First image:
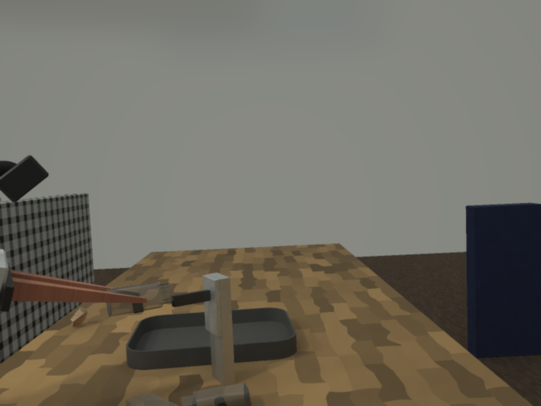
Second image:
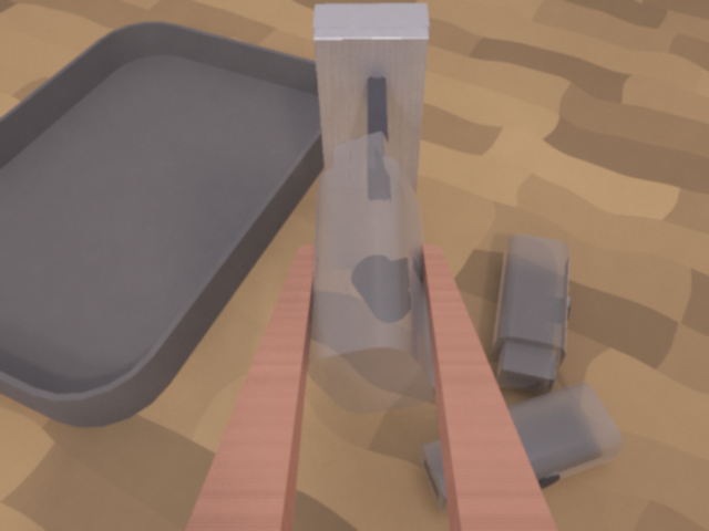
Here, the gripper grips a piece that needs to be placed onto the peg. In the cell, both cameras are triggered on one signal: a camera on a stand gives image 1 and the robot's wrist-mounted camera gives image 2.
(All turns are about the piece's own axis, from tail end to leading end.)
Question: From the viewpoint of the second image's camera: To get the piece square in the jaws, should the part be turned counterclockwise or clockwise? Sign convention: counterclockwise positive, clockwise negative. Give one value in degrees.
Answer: -21.2

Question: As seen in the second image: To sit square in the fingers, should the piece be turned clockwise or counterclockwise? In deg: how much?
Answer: 21.2° clockwise

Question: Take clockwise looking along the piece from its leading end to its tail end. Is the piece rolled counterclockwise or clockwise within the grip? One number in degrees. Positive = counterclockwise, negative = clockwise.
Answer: -21.2

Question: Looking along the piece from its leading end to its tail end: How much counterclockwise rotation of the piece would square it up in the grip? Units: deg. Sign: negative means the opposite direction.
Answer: 21.2
